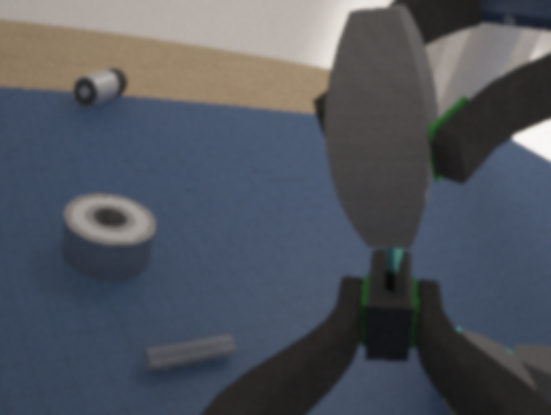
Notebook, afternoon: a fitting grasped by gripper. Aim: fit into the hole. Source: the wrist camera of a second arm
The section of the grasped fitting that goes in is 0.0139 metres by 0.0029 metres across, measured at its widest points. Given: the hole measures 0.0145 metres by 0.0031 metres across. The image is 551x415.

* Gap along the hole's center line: 2.7 mm
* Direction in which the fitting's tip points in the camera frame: [0.08, 0.93, 0.35]
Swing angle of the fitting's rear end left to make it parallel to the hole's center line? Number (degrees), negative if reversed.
-5
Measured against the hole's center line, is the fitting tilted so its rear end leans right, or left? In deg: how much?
Left, 5°
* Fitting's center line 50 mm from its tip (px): (384, 99)
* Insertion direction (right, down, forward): [-0.02, 0.93, 0.36]
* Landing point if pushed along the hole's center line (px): (394, 269)
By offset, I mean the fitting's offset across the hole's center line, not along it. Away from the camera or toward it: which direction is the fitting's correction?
Toward the camera.
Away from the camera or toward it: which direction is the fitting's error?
Away from the camera.
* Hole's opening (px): (389, 279)
